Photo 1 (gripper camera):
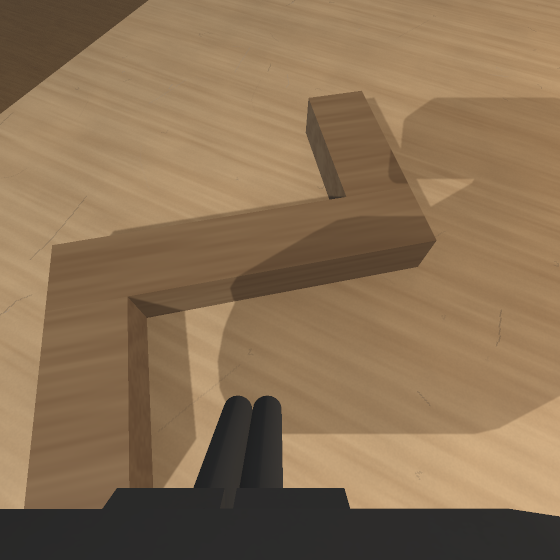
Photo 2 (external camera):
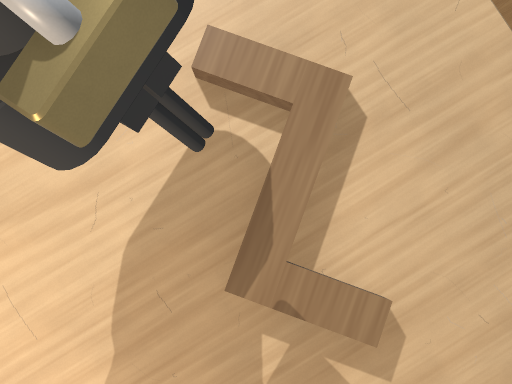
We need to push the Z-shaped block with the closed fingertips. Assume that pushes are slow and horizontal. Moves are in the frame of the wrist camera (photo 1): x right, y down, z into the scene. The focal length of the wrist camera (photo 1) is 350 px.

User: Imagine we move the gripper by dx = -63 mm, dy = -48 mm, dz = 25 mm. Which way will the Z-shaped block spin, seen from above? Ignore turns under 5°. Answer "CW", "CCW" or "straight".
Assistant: CW

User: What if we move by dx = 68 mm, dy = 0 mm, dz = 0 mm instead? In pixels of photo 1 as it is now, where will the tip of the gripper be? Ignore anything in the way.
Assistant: (456, 413)

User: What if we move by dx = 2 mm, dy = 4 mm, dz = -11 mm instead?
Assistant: (255, 440)

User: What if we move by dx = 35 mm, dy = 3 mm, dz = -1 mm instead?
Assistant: (356, 424)

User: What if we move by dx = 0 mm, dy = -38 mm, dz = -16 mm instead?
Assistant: (248, 303)

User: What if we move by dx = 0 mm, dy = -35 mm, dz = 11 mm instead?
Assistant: (255, 305)

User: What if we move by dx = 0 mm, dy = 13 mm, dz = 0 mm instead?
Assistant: (252, 452)

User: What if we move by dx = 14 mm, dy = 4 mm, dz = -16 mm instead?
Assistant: (296, 448)
